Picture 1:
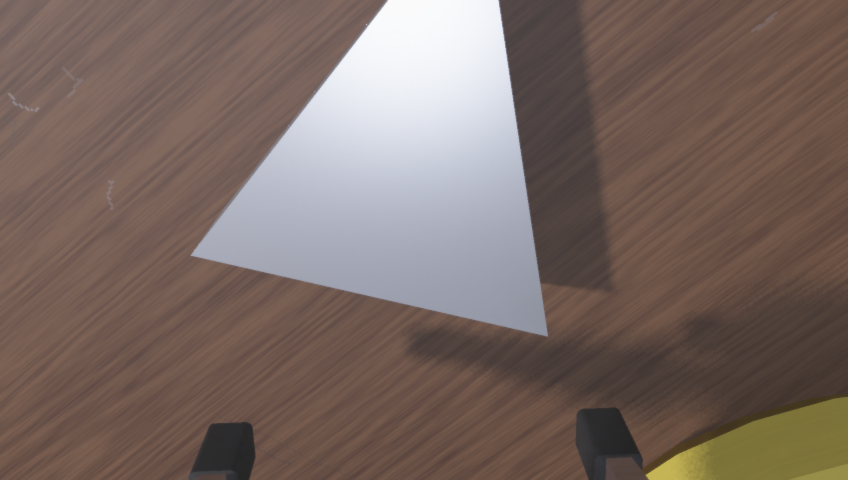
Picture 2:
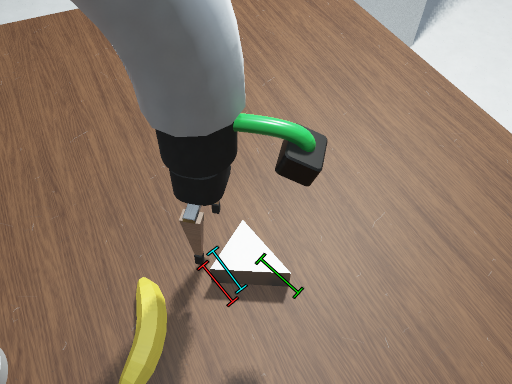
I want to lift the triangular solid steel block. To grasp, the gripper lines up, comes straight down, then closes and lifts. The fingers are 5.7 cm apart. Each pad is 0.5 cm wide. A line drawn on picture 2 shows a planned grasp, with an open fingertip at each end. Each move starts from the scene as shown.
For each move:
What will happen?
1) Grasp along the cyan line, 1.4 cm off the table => It slips out of the fingers as they lift.
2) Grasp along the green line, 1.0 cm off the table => A finger hits the triangular solid steel block on the way in.
